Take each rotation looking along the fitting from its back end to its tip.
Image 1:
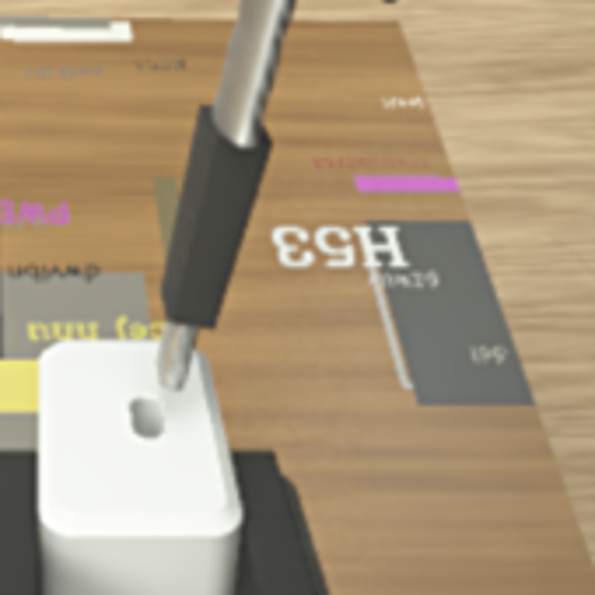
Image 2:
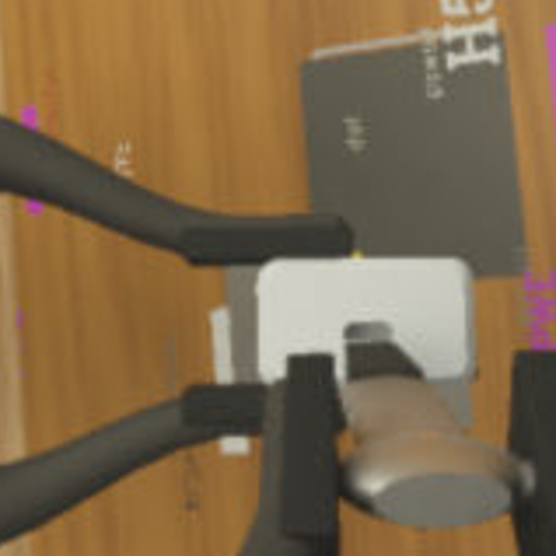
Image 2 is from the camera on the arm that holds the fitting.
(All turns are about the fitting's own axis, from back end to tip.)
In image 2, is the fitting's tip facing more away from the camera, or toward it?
away
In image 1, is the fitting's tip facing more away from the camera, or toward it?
away
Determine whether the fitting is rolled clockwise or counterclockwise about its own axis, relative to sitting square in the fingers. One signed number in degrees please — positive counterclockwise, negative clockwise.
0
